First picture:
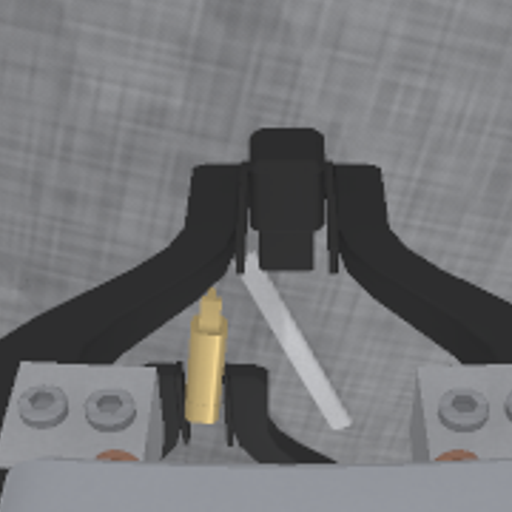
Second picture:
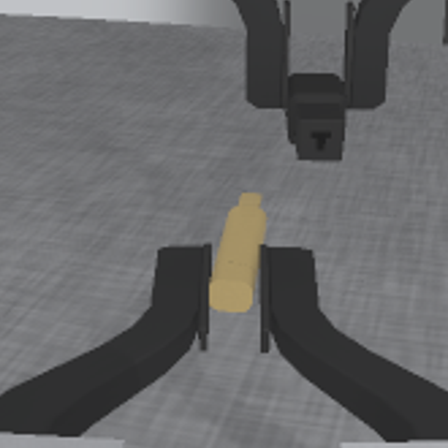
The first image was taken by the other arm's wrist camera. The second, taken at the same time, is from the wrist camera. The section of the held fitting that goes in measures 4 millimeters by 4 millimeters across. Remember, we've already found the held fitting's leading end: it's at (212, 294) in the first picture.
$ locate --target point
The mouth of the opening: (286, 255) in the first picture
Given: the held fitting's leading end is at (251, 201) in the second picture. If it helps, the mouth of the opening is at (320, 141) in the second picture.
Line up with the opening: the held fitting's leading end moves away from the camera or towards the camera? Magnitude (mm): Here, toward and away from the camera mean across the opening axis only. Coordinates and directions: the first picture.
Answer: Towards, 6.7 mm
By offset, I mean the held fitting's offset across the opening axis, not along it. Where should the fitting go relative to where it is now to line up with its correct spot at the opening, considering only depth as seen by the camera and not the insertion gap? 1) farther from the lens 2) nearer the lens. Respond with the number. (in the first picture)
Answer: 2
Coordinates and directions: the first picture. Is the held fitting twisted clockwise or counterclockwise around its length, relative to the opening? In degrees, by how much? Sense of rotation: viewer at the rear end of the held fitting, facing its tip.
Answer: Hard to tell from this view: somewhere between 27° clockwise and 10° counterclockwise. I'd look again from closer, or from another side.
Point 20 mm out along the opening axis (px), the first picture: (286, 333)
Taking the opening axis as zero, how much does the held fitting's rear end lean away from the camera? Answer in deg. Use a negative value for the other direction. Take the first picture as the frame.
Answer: -2
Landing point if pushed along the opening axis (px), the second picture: (251, 166)
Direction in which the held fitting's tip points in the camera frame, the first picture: [0.11, -0.89, -0.44]
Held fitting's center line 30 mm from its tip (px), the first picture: (203, 399)
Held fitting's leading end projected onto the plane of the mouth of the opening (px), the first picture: (208, 233)
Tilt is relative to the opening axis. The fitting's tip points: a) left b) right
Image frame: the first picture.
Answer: b
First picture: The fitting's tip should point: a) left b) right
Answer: a
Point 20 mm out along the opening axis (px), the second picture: (328, 187)
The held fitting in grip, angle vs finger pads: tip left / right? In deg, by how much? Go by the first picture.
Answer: Right, 6°
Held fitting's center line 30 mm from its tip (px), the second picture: (233, 282)
